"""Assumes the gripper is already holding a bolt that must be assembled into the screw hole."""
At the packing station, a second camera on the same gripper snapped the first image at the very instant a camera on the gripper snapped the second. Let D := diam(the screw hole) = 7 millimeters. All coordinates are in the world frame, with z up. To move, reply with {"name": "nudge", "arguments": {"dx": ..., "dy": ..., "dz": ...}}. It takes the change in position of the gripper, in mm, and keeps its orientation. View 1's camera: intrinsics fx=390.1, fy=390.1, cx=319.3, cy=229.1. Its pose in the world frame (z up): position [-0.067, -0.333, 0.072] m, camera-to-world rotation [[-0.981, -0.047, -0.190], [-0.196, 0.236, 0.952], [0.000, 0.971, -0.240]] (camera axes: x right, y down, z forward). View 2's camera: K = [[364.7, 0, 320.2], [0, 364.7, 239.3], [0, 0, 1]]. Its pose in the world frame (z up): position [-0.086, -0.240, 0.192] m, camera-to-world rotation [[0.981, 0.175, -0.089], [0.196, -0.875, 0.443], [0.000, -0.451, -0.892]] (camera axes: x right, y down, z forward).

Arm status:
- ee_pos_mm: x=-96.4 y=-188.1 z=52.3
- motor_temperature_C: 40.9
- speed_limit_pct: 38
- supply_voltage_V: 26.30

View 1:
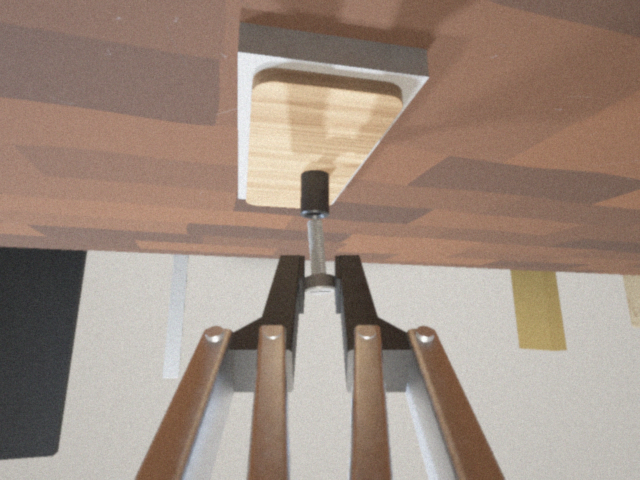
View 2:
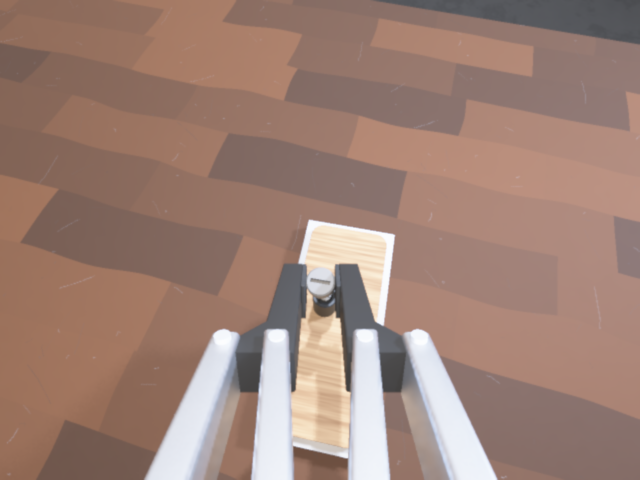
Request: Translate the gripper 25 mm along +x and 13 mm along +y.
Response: {"name": "nudge", "arguments": {"dx": 25.0, "dy": 13.0, "dz": 0.0}}
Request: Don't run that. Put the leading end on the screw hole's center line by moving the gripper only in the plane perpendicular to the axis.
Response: {"name": "nudge", "arguments": {"dx": -0.1, "dy": 0.4, "dz": 0.0}}
